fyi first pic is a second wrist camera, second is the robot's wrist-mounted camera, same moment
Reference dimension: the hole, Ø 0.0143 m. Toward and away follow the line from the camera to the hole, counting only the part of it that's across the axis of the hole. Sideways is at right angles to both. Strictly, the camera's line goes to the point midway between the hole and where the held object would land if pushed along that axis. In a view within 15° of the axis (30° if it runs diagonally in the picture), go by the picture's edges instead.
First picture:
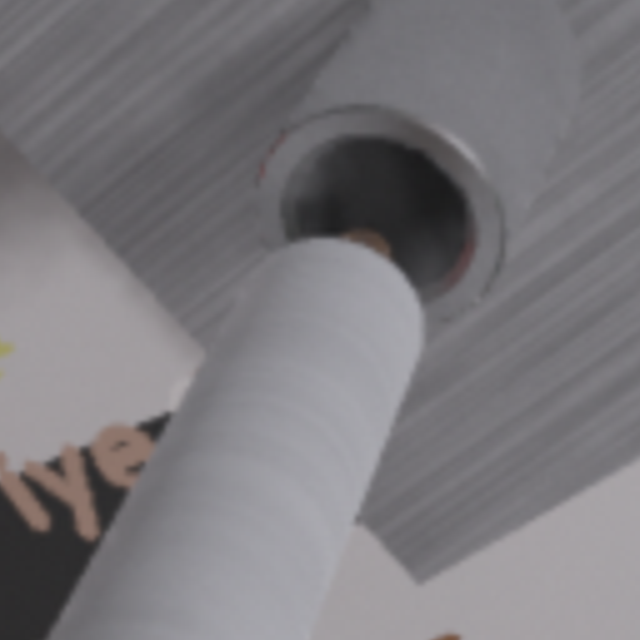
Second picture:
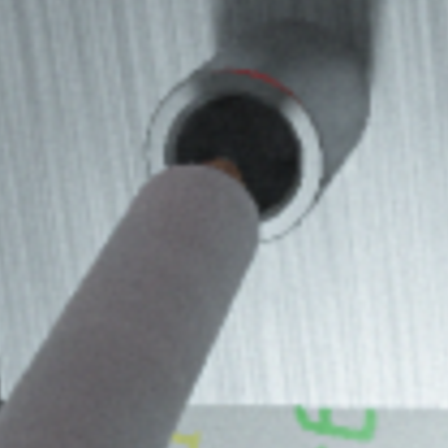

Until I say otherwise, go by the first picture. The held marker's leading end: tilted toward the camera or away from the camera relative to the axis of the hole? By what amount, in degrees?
away, 7°
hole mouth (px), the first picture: (378,222)
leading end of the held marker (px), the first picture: (373,232)
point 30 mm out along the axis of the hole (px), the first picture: (270,415)
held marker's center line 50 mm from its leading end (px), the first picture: (234,529)
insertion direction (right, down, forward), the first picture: [0.12, -0.49, 0.87]
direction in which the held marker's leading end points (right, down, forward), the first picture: [0.03, -0.40, 0.91]
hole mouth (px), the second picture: (234,159)
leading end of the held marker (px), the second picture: (230,162)
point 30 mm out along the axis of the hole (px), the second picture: (163,235)
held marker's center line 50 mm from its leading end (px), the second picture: (117,370)
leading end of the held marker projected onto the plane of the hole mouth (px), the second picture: (233,158)
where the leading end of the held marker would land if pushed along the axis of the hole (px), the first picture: (378,223)

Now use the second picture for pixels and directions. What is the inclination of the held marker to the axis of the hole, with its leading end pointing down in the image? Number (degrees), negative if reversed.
-7

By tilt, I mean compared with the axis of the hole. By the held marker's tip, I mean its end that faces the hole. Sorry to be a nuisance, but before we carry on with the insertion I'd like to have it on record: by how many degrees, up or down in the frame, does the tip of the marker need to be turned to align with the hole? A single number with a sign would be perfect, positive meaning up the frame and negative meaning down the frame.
-7°
